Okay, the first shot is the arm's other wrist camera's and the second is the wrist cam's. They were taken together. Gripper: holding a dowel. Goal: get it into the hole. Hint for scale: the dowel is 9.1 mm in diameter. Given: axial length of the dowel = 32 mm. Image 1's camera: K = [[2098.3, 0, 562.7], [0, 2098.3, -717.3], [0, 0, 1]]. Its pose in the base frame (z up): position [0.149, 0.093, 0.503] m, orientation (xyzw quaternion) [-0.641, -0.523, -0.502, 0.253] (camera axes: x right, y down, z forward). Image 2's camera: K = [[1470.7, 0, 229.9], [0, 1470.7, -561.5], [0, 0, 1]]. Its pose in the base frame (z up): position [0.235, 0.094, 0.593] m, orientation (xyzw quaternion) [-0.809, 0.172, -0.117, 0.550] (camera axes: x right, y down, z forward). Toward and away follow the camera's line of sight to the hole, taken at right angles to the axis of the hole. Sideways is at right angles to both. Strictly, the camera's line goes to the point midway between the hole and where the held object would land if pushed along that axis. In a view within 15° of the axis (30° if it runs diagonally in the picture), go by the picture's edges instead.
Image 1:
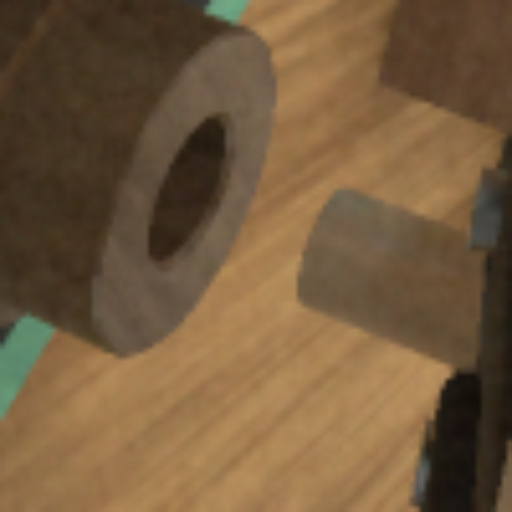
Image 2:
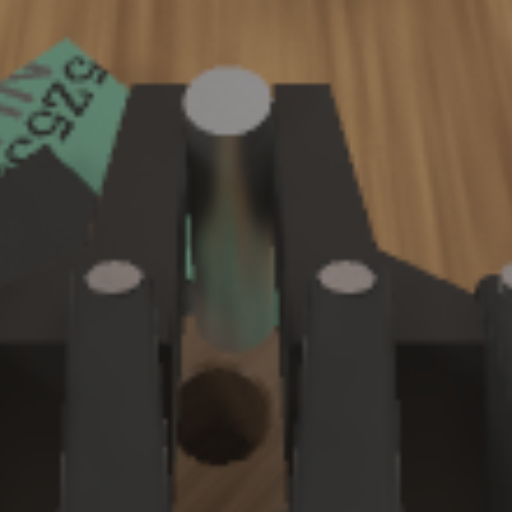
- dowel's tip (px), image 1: [326, 246]
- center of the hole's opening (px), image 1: [193, 191]
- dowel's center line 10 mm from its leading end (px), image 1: [439, 291]
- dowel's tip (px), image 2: [235, 314]
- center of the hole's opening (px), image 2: [218, 411]
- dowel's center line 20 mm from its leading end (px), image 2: [230, 182]
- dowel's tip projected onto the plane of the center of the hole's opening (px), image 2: [235, 380]
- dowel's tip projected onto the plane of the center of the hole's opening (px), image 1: [212, 198]

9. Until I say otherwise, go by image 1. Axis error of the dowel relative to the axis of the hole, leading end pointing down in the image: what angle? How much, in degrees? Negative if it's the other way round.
1

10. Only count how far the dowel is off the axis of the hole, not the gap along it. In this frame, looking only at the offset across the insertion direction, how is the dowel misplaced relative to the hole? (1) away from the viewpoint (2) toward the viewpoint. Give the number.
1

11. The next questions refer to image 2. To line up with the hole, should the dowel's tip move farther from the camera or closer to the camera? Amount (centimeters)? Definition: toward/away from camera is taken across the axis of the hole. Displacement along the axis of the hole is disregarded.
0.4 cm closer

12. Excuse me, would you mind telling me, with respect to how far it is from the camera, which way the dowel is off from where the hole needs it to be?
Too far from the camera

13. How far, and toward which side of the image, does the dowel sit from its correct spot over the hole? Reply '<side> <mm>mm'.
right 2mm
